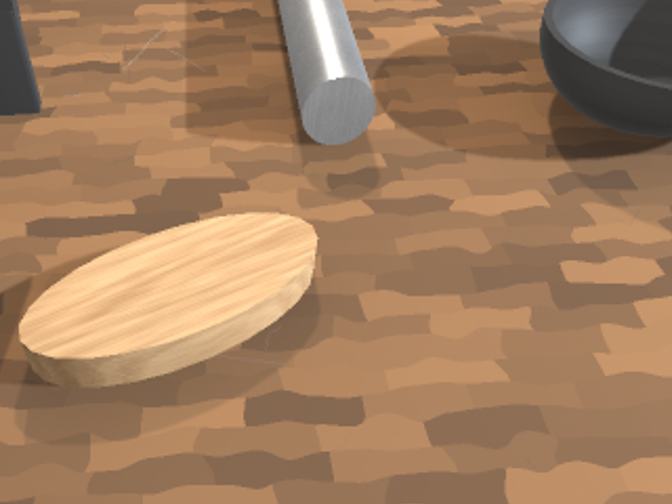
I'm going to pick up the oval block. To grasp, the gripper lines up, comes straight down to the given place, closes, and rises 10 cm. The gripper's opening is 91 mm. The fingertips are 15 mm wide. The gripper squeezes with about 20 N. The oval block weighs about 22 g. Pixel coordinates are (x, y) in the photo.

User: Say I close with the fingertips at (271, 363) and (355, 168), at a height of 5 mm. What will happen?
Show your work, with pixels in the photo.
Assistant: Way in: clear.
The fingers overlap it by 8 mm from their tips.
They only catch its edge, so the first finger pushes it aside.
Answer: A finger catches its edge, and pushes it aside.
